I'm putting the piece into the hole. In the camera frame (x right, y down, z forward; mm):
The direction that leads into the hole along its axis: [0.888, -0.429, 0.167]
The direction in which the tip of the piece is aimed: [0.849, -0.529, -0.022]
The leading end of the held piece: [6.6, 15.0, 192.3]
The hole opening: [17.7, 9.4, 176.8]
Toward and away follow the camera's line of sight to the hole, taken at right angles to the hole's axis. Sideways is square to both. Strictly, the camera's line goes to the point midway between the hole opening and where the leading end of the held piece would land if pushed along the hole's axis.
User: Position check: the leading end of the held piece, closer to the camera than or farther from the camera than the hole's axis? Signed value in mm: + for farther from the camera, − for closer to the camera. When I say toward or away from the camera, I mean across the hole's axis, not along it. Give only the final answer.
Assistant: 17.3
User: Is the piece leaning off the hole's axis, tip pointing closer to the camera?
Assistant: yes
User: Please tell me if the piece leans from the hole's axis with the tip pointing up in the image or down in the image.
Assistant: up
